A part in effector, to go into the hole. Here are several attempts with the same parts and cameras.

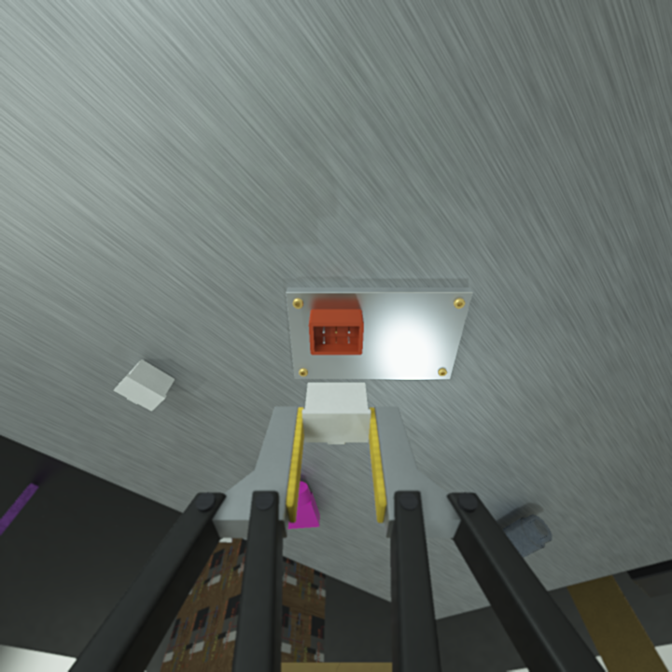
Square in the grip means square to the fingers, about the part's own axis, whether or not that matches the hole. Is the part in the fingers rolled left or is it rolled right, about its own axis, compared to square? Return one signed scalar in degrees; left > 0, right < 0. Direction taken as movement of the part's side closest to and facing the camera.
0.0

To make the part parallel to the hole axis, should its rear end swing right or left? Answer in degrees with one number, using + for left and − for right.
0.0

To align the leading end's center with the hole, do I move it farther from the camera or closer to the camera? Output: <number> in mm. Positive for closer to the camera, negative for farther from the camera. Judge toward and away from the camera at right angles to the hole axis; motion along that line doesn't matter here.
0.0

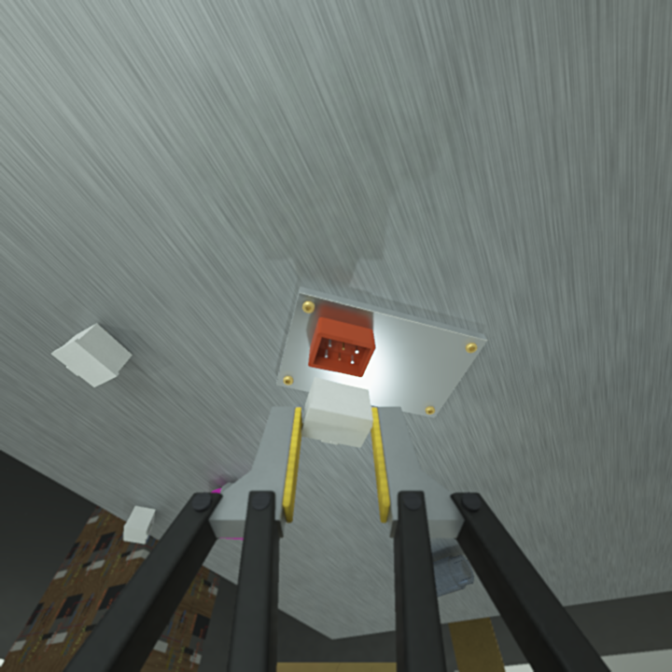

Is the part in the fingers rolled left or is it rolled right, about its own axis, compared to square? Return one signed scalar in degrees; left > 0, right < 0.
-16.7

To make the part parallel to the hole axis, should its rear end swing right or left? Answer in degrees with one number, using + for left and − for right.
0.0

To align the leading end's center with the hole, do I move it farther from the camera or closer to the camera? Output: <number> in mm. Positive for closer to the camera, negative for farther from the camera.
2.7

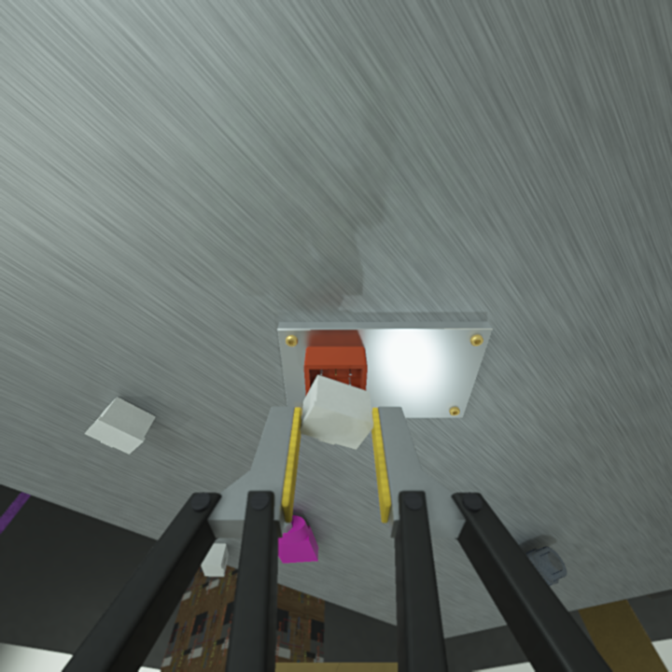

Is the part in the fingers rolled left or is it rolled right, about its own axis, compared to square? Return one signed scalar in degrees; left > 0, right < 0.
-24.2

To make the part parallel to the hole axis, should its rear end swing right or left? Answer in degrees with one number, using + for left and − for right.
-0.2

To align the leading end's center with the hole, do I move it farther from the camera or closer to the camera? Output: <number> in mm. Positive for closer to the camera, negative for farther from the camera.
-3.3

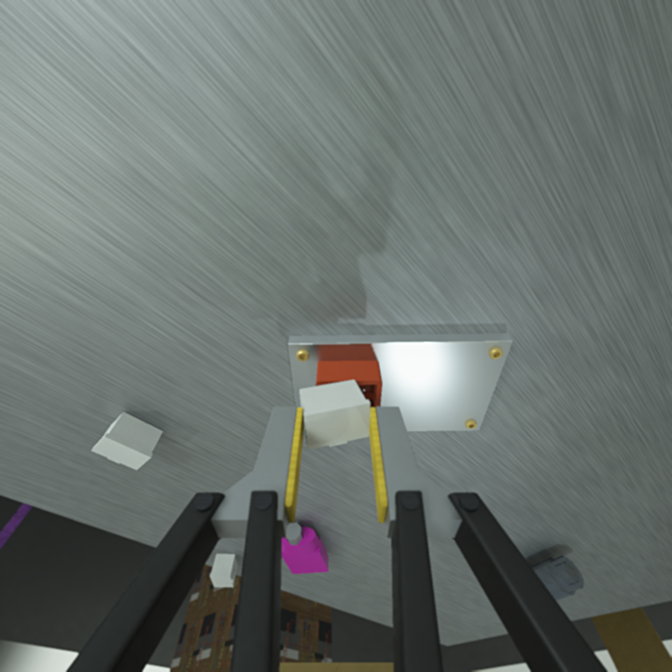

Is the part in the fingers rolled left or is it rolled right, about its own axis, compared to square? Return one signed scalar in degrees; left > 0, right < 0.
1.3

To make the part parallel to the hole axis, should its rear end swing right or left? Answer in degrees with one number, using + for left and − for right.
15.3

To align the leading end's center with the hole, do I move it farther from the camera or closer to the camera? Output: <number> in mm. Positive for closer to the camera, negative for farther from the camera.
-3.7

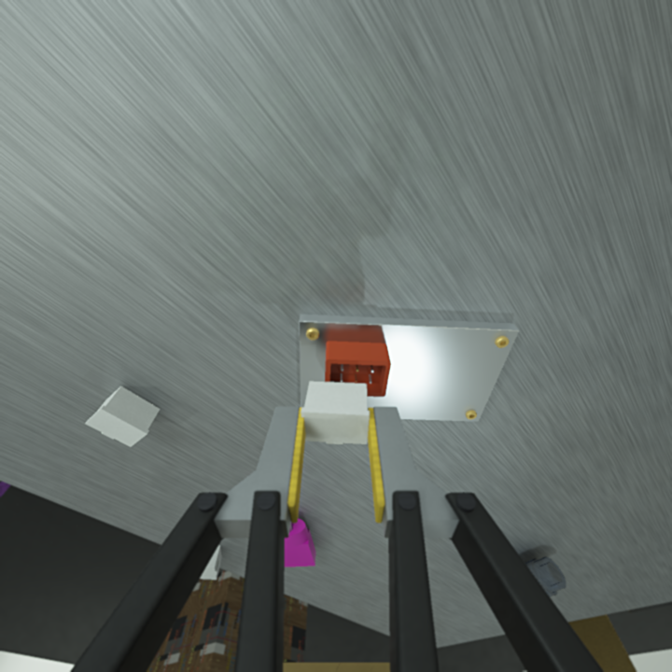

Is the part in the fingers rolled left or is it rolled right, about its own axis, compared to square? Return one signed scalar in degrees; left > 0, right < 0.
0.0

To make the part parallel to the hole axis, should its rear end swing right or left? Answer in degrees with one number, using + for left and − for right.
-3.8

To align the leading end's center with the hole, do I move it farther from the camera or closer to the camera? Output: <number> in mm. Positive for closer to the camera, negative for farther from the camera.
0.9

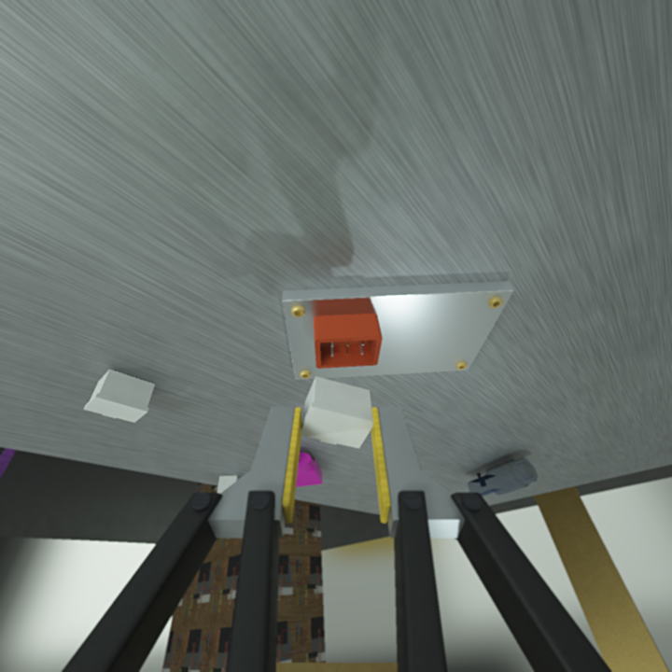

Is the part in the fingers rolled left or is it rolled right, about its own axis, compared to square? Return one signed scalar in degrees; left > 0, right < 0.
-19.3

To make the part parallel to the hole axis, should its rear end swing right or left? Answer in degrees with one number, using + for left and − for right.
-3.0

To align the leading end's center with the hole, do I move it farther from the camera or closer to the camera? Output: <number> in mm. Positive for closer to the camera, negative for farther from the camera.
6.6

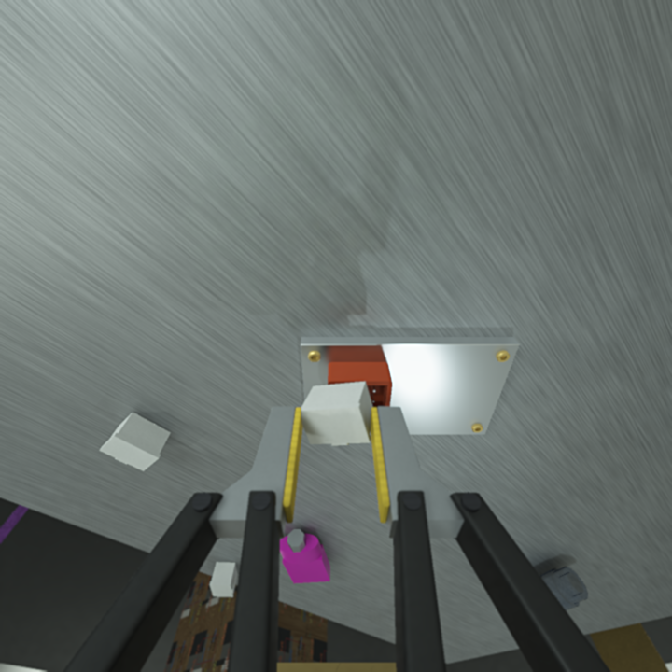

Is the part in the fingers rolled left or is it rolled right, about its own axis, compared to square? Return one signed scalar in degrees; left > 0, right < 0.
16.7

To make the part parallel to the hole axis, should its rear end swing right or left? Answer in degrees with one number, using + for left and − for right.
-14.8

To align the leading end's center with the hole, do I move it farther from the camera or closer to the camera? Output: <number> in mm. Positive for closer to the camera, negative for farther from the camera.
-5.8

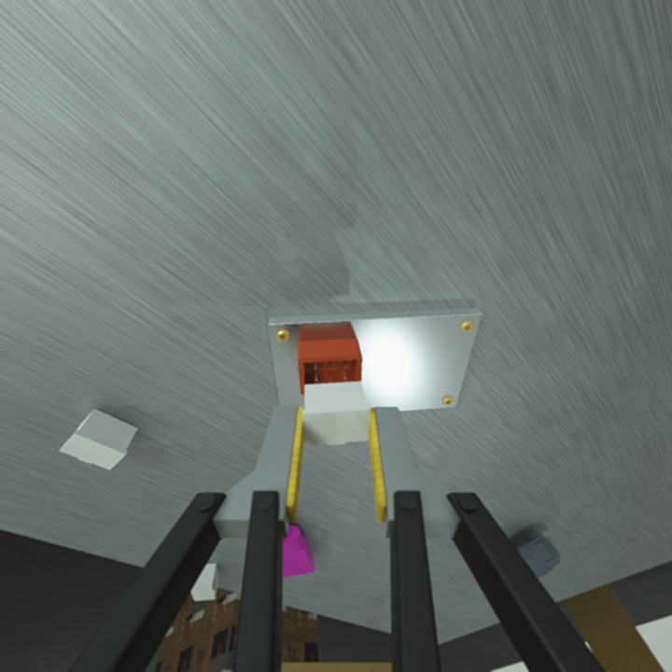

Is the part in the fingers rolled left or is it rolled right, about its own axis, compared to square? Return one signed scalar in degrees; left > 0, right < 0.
0.3

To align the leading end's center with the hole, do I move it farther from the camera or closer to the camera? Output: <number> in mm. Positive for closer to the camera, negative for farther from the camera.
1.9
